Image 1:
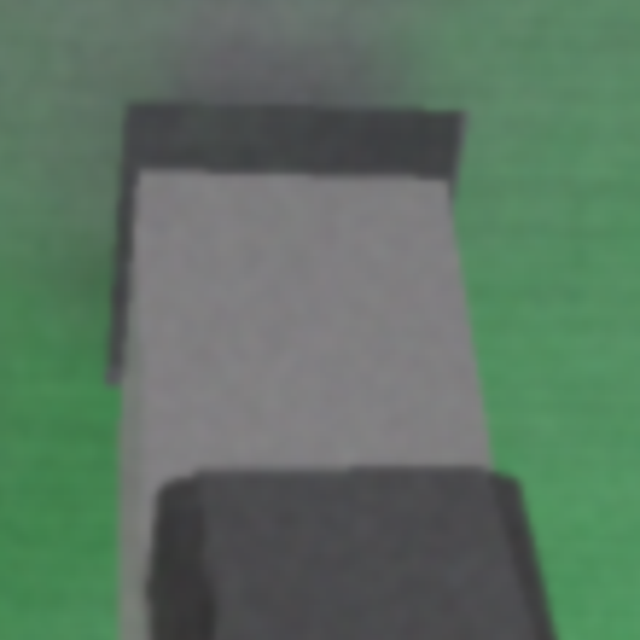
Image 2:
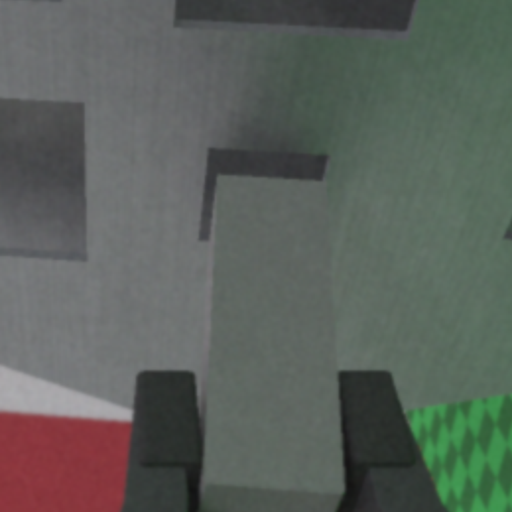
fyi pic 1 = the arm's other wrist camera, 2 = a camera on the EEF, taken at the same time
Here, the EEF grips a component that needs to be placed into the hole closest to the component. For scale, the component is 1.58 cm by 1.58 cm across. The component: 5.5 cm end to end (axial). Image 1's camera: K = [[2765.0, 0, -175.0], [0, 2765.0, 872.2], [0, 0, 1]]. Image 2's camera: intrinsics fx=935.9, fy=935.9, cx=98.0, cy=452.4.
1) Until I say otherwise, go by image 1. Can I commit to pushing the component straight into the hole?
Yes. It's lined up and straight, so slide it straight in.
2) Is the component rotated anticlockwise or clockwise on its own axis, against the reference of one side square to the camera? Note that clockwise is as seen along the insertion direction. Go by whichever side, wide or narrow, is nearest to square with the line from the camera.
clockwise
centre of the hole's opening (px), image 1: (279, 255)
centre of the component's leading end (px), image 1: (276, 302)
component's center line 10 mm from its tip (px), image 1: (284, 410)
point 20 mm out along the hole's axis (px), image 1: (295, 471)
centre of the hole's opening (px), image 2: (261, 200)
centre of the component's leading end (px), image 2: (264, 218)
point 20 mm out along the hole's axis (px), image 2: (260, 291)
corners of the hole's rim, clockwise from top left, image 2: (208, 147), (331, 155), (309, 248), (198, 240)
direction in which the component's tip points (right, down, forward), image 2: [0.10, -0.81, 0.58]
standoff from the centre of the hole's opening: 4.0 mm
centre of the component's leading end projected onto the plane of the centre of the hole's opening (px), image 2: (264, 201)
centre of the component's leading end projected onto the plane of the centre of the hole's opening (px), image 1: (273, 263)
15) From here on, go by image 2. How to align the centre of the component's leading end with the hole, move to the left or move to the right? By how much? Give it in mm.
left, 0.5 mm
